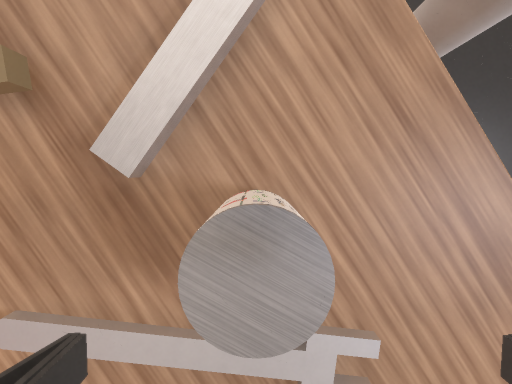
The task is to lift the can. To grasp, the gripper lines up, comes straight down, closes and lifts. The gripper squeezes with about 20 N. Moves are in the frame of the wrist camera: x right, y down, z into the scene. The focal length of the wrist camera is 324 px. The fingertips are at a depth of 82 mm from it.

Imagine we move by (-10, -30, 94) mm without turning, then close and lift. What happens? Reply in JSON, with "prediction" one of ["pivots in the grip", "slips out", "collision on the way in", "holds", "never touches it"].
{"prediction": "slips out"}

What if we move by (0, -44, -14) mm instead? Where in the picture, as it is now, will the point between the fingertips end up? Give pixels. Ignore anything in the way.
(302, 178)

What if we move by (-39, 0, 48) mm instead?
(182, 294)

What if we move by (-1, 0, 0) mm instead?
(291, 354)
